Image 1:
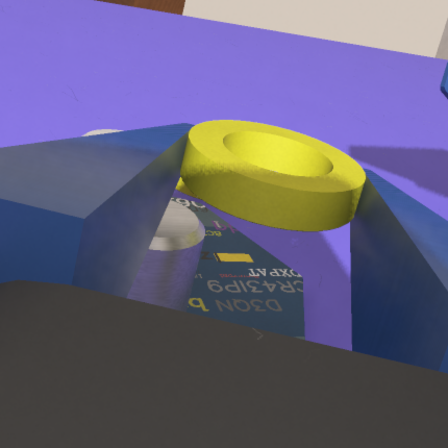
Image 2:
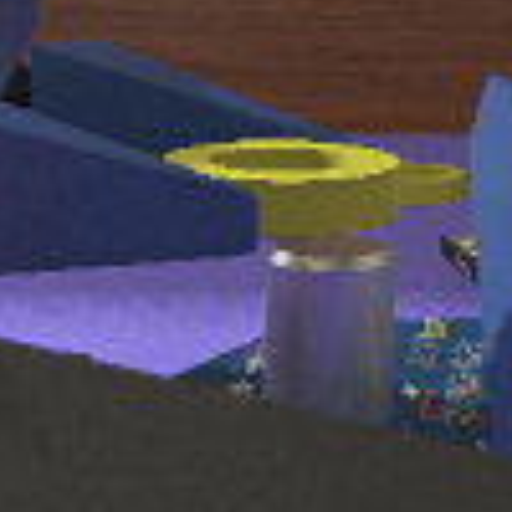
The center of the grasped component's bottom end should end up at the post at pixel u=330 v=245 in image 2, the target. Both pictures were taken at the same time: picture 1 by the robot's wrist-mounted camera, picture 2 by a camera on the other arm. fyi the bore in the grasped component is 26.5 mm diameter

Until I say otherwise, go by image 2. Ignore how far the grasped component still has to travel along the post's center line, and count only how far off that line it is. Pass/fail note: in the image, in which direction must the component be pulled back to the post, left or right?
Right
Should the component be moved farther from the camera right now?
Yes
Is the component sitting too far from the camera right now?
No
